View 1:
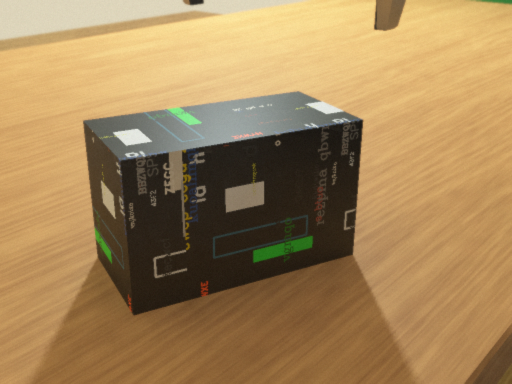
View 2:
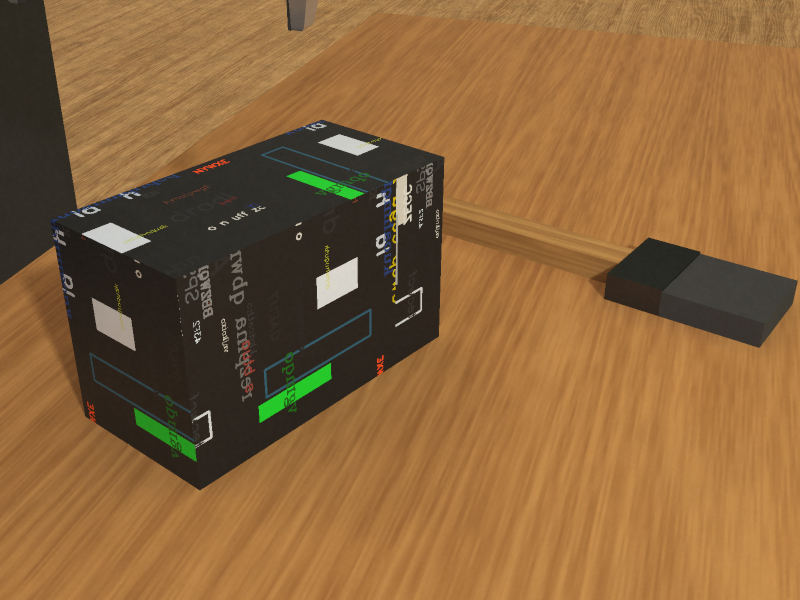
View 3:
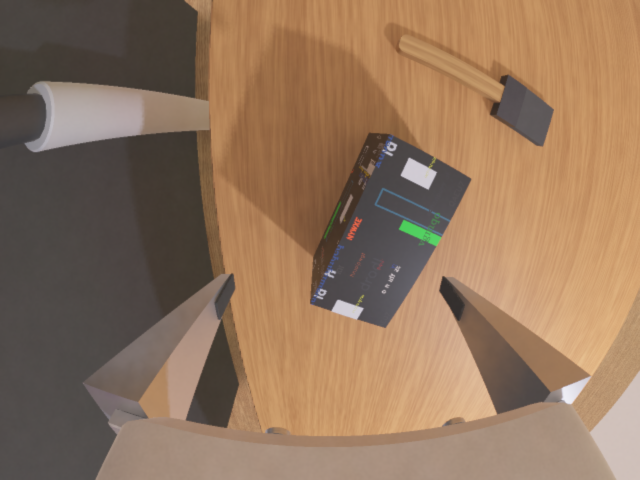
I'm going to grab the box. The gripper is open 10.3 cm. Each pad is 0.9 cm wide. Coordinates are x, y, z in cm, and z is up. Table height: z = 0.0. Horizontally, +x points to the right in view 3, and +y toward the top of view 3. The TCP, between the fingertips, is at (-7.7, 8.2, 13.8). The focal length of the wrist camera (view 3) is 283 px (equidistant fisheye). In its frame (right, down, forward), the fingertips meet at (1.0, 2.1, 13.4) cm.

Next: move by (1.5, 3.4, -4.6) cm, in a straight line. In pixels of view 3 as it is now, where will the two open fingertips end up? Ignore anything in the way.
(275, 190) and (443, 196)

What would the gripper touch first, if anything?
Nothing

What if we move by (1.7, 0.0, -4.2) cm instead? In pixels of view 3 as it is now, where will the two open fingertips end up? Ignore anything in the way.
(279, 246) and (440, 249)

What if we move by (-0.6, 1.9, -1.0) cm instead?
(223, 238) and (428, 242)

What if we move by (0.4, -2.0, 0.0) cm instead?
(247, 313) and (439, 314)

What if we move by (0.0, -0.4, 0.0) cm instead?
(235, 287) and (438, 290)

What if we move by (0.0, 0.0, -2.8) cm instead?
(248, 256) and (423, 259)

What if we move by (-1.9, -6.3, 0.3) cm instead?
(221, 368) and (389, 374)

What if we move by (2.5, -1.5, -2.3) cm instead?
(291, 284) and (459, 284)

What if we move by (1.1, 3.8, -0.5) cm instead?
(250, 201) and (468, 208)
